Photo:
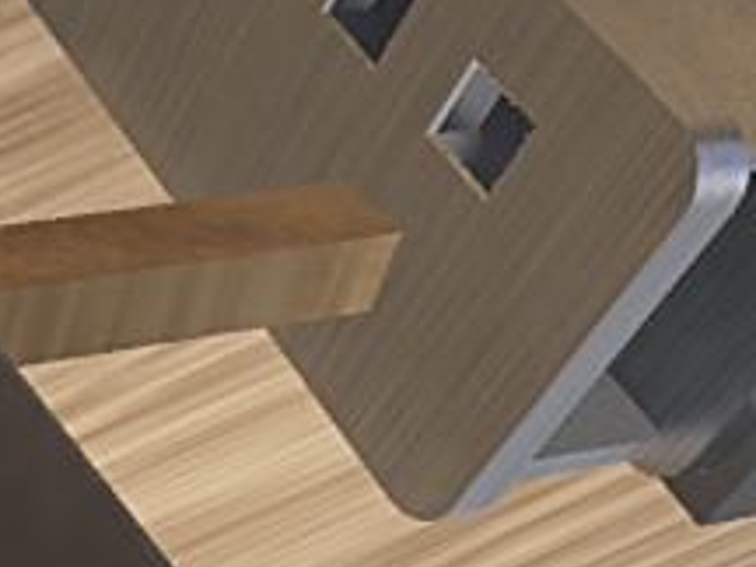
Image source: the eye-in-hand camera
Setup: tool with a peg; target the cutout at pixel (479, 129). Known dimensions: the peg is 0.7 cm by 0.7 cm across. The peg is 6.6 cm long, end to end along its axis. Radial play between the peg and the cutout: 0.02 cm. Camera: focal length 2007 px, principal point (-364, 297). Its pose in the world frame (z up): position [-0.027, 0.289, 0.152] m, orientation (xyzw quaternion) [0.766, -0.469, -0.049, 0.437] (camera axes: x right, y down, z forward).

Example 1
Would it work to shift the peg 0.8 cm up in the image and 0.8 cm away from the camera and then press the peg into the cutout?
Not yet. Twist the peg 10° clockwise, as seen from its back end. Then make that move, and guide it straight in.

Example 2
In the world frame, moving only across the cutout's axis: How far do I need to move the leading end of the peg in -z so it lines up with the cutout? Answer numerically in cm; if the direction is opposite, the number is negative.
+1.1

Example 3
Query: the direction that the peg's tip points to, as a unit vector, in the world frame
[0.43, -0.90, 0.00]

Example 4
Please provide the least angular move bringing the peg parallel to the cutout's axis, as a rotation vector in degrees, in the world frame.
[0, 0, -2]
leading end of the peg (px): (355, 245)
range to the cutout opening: 17.9 cm
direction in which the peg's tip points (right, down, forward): [0.93, -0.13, 0.36]

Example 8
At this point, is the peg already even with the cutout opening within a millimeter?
no
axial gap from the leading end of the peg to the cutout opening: 2.1 cm
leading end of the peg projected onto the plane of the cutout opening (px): (564, 220)
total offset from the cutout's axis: 1.1 cm
